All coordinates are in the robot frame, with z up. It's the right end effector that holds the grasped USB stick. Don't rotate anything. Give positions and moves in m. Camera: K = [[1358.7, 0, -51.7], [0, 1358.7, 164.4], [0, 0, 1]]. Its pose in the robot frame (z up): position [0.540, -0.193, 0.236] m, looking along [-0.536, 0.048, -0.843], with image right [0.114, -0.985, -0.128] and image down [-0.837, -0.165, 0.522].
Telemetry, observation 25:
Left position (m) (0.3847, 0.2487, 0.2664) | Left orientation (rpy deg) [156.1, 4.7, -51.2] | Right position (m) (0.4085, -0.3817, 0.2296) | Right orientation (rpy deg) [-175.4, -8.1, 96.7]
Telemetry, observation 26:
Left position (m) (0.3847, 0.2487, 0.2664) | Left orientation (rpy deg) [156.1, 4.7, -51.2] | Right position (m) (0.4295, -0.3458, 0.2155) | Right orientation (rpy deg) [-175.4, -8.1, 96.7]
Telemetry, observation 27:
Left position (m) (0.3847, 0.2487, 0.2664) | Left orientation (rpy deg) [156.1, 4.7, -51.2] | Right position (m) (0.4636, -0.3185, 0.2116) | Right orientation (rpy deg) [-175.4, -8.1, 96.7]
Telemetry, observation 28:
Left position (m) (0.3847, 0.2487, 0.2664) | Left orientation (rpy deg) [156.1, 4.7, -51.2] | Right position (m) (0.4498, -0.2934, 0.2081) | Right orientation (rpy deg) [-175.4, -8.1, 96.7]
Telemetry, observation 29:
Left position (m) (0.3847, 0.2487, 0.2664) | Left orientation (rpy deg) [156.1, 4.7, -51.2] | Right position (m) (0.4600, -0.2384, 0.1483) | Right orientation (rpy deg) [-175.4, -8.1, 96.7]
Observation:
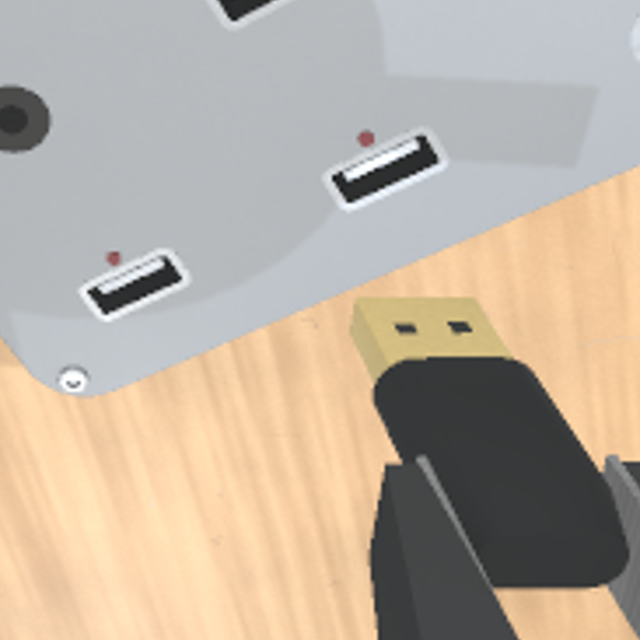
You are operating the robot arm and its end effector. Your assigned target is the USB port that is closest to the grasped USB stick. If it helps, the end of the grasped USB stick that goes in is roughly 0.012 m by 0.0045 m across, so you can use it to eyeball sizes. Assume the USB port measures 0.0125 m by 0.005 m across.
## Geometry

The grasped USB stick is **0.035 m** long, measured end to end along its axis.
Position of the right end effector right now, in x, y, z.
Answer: (0.4600, -0.2384, 0.1483)
